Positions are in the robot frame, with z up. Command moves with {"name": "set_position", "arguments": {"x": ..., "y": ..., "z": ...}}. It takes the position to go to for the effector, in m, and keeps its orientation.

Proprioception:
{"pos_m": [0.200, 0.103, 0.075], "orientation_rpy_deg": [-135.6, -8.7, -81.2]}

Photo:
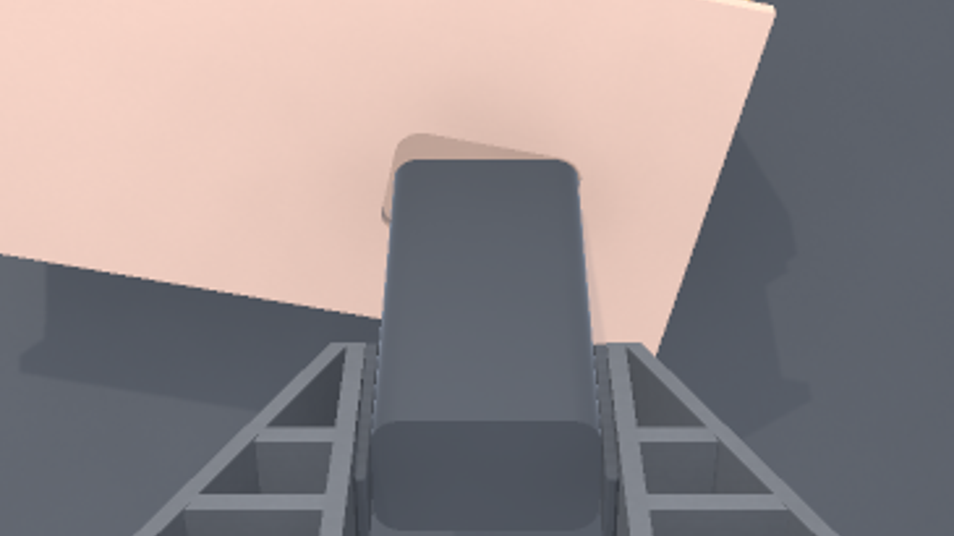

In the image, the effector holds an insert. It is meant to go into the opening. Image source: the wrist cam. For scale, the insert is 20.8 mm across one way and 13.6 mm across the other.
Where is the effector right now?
[0.200, 0.103, 0.075]

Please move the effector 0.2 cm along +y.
{"name": "set_position", "arguments": {"x": 0.200, "y": 0.105, "z": 0.075}}
